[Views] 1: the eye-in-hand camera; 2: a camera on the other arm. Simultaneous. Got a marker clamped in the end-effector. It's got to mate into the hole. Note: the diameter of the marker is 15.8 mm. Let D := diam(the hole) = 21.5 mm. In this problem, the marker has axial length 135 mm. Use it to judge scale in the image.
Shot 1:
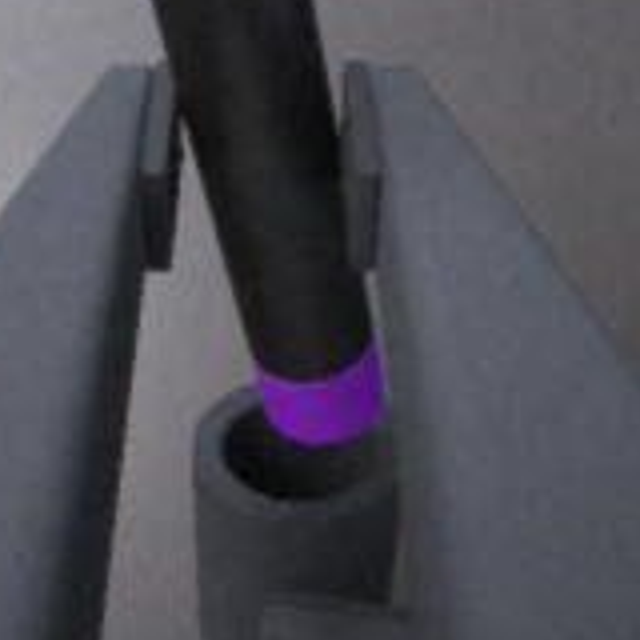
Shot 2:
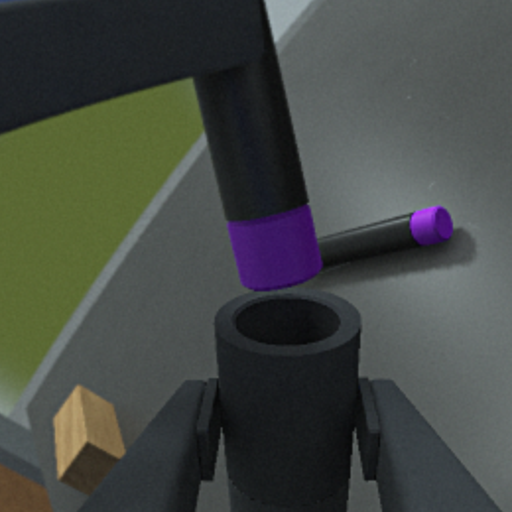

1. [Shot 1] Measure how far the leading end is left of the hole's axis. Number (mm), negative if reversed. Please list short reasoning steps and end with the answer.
Leading end at (326, 399), hole at (300, 443)
Gap along the axis ≈ 10.2 mm
Pushed straight in, it lands at (323, 452)
Its miss has a component of 23.3 px right
Scale that way ≈ 7.28 px/mm
Offset = 23.3 / 7.28 = 3.2 mm
So: -3.2
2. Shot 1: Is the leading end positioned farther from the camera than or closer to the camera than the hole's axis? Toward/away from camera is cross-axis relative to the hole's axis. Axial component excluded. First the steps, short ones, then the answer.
Shot 1: leading end at (326, 399), hole at (300, 443)
Shot 2: leading end at (282, 278), hole at (287, 317)
Let g be the gap along the axis, d the offset away from shot 1's camera, and s the offset to the right in shot 1
s ≈ 3.2 mm
In shot 1 it looks 6.1 mm out along the axis: 0.71 g + 0.7 d - 0.01 s = 6.1
In shot 2 it looks -0.9 mm across the axis (right is positive): 0.98 d + 0.22 s = -0.9
Solving: g = 10.3 mm, d = -1.6 mm
So: closer
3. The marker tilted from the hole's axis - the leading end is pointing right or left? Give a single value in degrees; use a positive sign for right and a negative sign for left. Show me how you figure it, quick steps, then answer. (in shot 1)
Leading end at (326, 399)
50 mm back along its center line: (258, 108)
If it were straight, that would be at (339, 63)
The difference has a component of 79.0 px left
At about 9.23 px/mm, that's 79.0 / 9.23 = 8.6 mm
Its back end leans asin(8.6 / 50) = 10° that way, so its leading end points right
So: 10
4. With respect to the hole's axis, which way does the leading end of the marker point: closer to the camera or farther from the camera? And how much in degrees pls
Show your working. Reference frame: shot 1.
If it were straight, the marker would be seen about 48° from end-on
It's seen about 39° from end-on
Its back end leans 48 - 39 = 9° closer to the camera, so its leading end points farther from the camera
So: farther, 9°
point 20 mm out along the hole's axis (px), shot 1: (304, 335)
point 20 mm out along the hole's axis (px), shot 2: (287, 223)
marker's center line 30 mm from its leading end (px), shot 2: (247, 122)
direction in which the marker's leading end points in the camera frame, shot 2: [0.21, 0.93, 0.30]
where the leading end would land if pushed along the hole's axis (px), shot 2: (283, 325)
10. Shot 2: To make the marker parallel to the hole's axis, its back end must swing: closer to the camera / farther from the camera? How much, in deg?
closer, 8°
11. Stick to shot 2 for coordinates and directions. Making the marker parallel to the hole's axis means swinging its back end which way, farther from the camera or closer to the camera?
closer
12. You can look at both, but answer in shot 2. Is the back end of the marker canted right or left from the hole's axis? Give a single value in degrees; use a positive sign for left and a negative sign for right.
12
